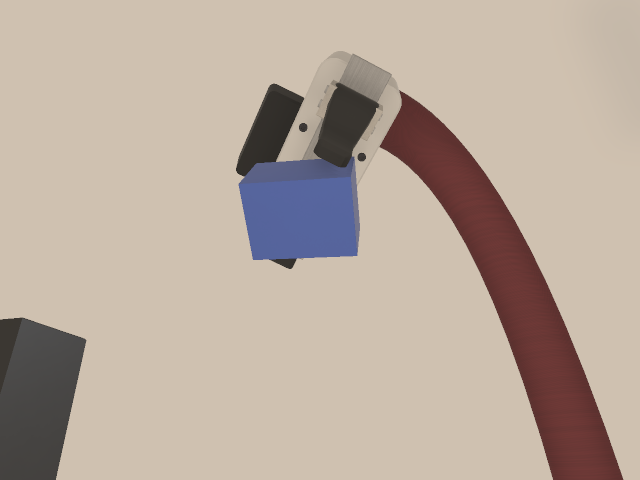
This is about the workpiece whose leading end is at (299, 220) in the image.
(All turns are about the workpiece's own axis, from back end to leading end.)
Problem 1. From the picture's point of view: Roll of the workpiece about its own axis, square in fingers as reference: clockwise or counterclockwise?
counterclockwise
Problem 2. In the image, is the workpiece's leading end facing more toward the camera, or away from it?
toward
